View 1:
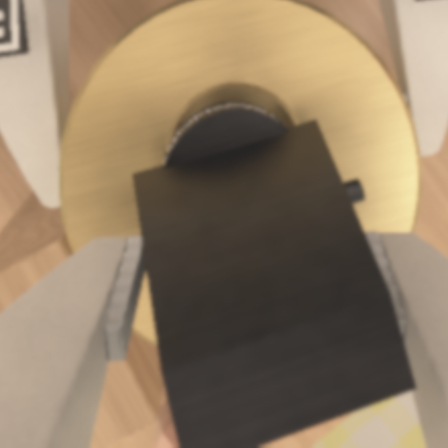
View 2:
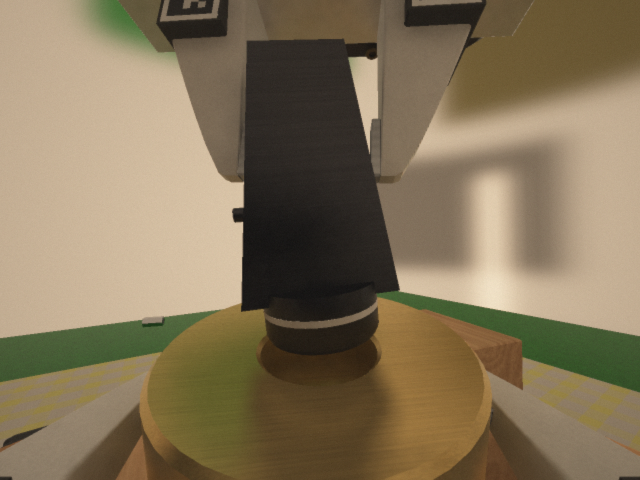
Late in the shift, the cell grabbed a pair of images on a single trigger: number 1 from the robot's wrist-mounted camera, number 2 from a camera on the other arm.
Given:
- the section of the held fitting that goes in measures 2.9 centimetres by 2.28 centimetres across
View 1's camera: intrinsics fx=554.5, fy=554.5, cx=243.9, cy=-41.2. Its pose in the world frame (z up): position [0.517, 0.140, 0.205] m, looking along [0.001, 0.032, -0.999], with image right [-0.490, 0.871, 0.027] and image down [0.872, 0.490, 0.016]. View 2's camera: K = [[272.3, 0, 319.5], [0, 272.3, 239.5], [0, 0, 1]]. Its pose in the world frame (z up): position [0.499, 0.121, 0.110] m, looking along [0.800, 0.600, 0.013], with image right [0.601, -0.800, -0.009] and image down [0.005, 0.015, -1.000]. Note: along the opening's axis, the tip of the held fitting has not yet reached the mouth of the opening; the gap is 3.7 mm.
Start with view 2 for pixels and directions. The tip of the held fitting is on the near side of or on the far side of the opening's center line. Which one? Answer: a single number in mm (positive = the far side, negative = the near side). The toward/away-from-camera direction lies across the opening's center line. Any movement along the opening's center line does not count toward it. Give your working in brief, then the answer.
Tip at [322, 327], opening at [319, 345]
Gap along the axis ≈ 3.7 mm
Pushed straight in, it lands at [323, 340]
Its miss has a component of 4.0 px to the far side
Scale that way ≈ 1.98 px/mm
Offset = 4.0 / 1.98 = 2.0 mm
=> 2.0

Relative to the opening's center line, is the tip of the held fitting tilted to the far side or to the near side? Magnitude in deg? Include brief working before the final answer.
If it were straight, the held fitting would be seen about 64° from end-on
It's seen about 67° from end-on
Its tail end leans 67 - 64 = 3° to the far side, so its tip points to the near side
=> 3° to the near side

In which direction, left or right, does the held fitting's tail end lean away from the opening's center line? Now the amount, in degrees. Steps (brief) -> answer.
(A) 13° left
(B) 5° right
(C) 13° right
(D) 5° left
Tip at [322, 327]
50 mm back along its center line: [303, 132]
If it were straight, that would be at [320, 128]
The difference has a component of 17.4 px left
At about 4.15 px/mm, that's 17.4 / 4.15 = 4.2 mm
Its tail end leans asin(4.2 / 50) = 5° that way, so its tip points right
=> D
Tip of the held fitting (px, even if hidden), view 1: [232, 170]
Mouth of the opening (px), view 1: [235, 155]
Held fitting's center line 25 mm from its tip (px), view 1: [243, 211]
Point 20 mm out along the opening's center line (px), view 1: [235, 179]
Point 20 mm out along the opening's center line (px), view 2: [318, 269]
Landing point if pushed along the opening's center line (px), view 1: [232, 166]

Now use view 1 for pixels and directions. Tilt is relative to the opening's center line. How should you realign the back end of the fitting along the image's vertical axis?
Tilt it up

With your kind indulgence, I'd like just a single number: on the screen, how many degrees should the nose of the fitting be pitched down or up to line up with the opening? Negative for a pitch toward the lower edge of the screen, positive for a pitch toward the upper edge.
-2°
